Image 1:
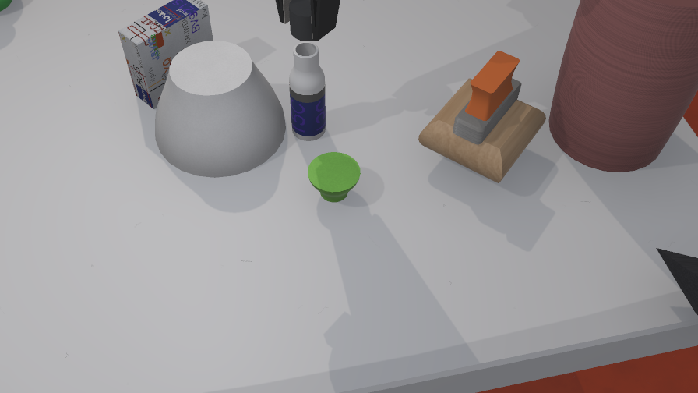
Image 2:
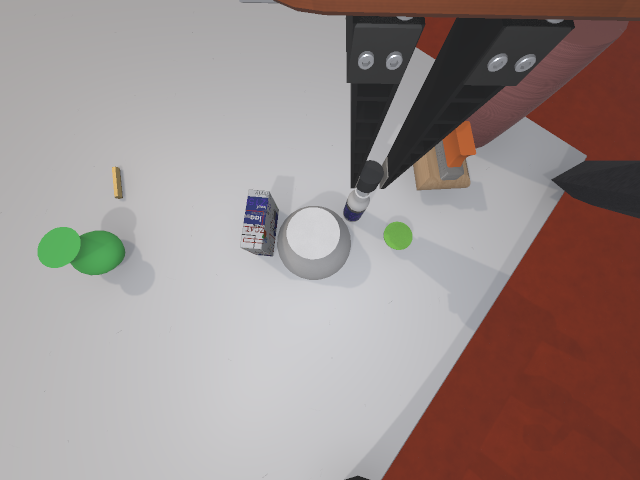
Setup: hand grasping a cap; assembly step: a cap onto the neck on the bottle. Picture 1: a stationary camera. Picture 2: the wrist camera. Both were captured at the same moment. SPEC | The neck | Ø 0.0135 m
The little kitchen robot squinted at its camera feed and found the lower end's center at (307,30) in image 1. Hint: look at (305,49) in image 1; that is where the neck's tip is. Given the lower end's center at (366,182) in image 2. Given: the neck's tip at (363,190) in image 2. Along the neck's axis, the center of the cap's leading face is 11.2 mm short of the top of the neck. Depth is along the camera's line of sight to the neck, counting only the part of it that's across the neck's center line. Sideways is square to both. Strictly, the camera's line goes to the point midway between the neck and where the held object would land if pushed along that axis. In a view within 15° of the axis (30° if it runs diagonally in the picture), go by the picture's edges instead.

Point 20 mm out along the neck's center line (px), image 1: (304,18)
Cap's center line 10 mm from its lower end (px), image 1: (307,14)
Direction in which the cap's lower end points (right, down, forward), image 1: [-0.02, 0.63, 0.78]
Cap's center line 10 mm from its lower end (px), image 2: (369,175)
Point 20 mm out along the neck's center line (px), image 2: (368,179)
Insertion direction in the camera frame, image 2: [-0.01, 0.19, 0.98]
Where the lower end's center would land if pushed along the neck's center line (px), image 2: (363,188)
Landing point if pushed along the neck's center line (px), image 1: (308,47)
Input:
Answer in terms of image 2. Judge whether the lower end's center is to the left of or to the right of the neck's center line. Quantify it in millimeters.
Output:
0.8 mm left
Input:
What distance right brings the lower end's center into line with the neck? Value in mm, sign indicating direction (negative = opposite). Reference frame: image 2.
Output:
0.8
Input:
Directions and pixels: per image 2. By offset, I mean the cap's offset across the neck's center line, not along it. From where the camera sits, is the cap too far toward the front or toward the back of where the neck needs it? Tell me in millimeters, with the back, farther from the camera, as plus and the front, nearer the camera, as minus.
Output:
+1.7 mm
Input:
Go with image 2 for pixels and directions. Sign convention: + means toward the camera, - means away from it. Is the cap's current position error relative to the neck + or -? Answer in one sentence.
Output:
The error is -.
